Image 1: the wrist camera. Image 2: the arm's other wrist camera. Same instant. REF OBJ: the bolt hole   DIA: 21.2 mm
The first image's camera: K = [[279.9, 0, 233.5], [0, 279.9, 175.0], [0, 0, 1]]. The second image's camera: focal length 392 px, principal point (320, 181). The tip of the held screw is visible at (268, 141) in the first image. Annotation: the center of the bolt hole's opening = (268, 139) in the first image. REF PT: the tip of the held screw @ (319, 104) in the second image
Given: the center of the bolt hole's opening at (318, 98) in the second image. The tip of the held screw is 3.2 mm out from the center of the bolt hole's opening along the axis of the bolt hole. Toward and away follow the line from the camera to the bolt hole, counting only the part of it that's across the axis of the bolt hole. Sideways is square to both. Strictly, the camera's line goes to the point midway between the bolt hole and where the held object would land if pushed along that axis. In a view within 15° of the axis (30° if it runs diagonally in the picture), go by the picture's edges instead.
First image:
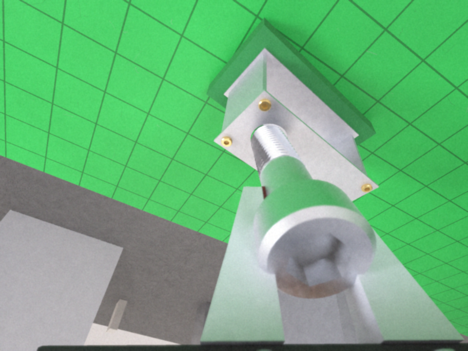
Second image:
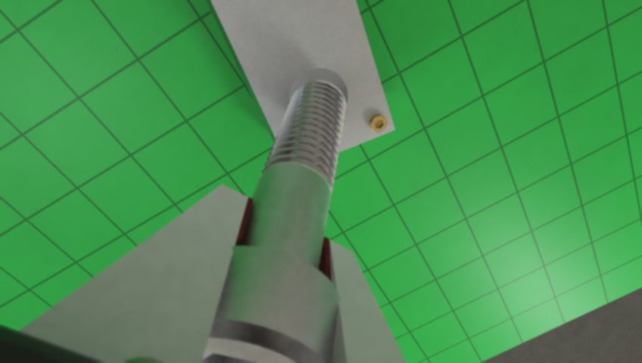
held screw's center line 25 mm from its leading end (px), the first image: (275, 157)
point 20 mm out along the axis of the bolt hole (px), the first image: (269, 162)
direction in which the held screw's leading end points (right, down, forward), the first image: [-0.03, -0.43, 0.90]
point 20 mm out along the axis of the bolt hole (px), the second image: (326, 114)
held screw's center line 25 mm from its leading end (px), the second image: (307, 144)
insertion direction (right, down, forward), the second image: [-0.12, -0.45, 0.89]
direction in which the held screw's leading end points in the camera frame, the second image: [0.14, -0.64, 0.76]
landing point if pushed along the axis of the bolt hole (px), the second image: (318, 102)
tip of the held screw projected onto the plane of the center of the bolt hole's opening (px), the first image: (268, 137)
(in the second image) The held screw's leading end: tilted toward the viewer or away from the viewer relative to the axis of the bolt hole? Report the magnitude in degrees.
6.7° toward
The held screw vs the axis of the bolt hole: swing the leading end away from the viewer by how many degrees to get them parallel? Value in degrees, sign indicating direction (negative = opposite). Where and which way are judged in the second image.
6.7
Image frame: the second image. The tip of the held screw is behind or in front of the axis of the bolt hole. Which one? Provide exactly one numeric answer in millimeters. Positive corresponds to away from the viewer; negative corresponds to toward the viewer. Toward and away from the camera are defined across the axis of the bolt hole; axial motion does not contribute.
1.2
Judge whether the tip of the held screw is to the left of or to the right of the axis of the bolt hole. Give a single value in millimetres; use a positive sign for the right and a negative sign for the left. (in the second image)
-0.7
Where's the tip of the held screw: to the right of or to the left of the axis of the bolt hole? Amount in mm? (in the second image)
0.7 mm left
